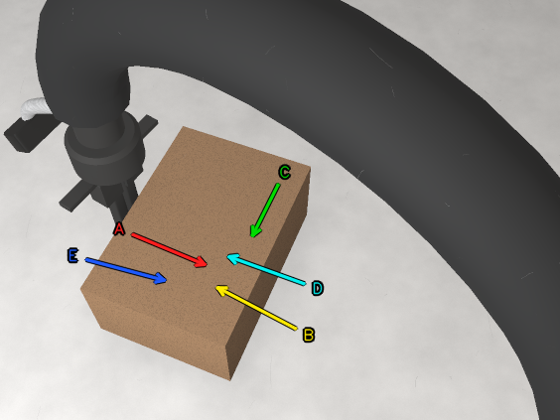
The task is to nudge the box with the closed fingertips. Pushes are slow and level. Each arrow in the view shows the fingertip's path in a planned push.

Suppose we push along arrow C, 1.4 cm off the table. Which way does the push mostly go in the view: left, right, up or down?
down

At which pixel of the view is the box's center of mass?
(205, 247)

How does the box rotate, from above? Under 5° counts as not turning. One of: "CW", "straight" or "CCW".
CW
